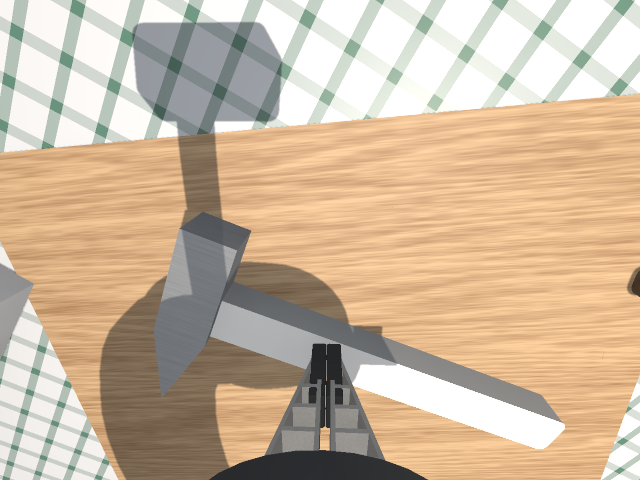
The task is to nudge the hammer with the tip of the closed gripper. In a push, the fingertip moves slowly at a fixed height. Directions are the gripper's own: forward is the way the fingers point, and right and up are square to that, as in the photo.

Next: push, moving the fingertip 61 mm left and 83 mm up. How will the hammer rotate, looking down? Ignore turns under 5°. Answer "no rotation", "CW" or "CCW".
CCW

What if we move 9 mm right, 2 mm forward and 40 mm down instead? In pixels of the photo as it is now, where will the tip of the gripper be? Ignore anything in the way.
[341, 412]

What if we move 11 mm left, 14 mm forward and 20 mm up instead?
[306, 306]

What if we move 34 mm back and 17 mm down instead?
[324, 449]
